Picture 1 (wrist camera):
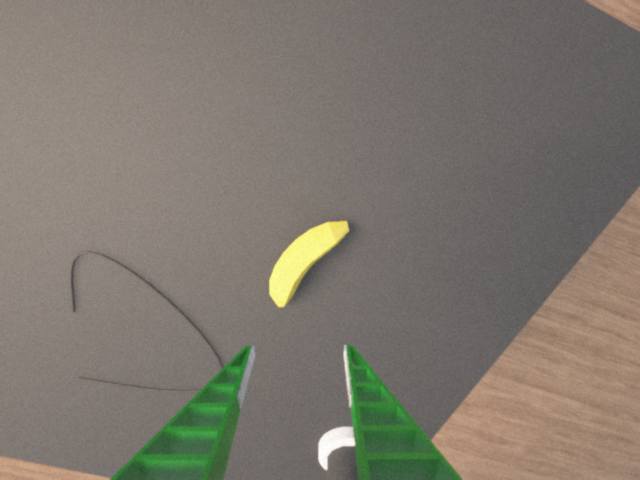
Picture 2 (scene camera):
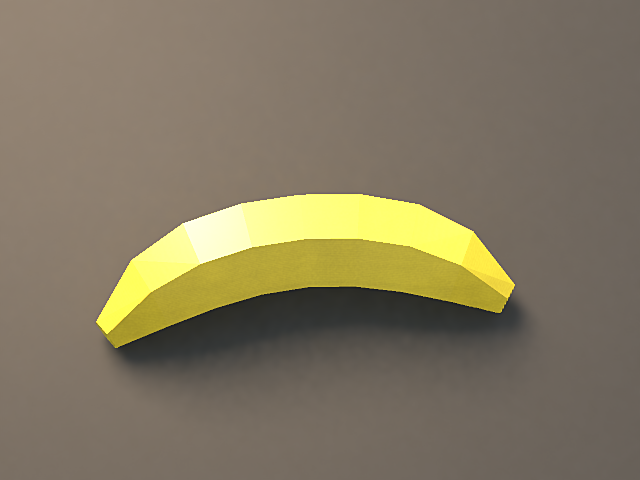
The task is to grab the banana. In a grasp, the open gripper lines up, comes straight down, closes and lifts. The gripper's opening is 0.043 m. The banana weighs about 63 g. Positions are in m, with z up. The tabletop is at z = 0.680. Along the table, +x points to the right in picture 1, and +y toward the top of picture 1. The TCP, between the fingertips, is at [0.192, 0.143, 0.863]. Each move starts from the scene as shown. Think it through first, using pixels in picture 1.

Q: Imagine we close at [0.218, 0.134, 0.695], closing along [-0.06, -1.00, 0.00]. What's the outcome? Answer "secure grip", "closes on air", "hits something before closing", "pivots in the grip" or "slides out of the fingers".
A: Open fingertips: [333, 255] and [336, 217]
Their height above the table: 0.015 m
Way in: clear.
The fingers overlap it by 0.008 m from their tips.
They meet a corner or a slope.
That's too steep for friction to hold.
Answer: slides out of the fingers

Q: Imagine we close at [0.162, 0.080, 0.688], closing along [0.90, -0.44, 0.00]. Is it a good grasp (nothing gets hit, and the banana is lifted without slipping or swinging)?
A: Open fingertips: [266, 271] and [301, 286]
Their height above the table: 0.008 m
Way in: clear.
The fingers overlap it by 0.019 m from their tips.
Width at the pads: 0.031 m
Once gripped, the pads press on it head-on.
Weight: about 63 g
Center of mass: [300, 262], 0.030 m horizontally from the middle of where it's gripped
The pads can hold that.
Answer: Yes.
